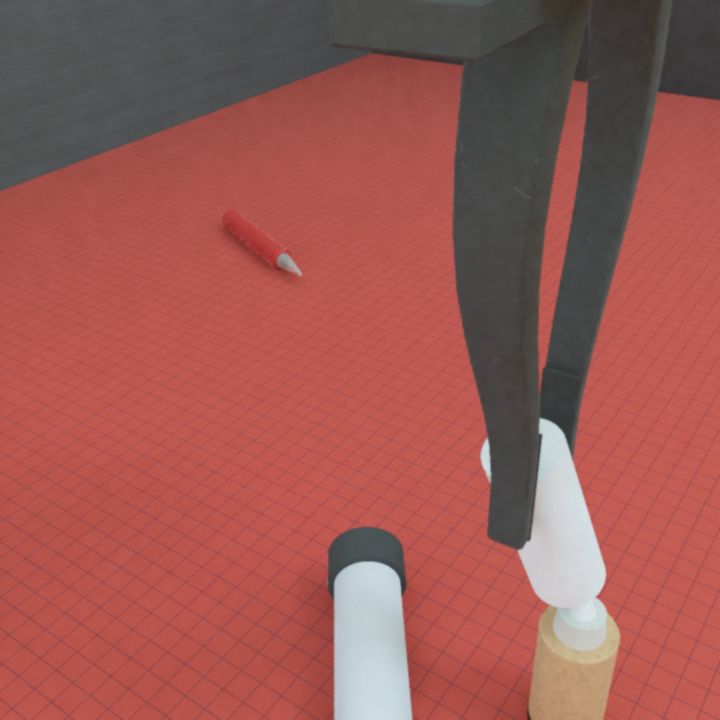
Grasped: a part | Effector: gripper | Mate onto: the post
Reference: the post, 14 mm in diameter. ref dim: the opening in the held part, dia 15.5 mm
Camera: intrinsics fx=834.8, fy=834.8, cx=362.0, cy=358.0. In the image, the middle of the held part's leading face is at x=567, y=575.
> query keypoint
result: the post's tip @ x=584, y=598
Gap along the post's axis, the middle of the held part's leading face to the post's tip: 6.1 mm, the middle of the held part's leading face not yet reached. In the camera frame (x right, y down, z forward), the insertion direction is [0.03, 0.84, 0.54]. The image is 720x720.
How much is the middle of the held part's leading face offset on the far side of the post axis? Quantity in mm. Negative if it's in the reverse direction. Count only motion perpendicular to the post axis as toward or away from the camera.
1.0
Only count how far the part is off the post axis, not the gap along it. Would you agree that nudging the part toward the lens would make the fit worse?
No
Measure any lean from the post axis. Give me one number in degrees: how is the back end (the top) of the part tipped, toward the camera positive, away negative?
+14°
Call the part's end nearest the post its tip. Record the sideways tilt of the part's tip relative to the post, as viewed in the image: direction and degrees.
Right, 15°
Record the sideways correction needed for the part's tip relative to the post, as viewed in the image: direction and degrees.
Left, 15°
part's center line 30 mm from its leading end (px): x=543, y=507
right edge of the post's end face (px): x=592, y=600
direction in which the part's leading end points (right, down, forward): [0.35, 0.71, 0.62]
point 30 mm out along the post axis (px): x=598, y=514
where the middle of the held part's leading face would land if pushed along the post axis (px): x=565, y=591
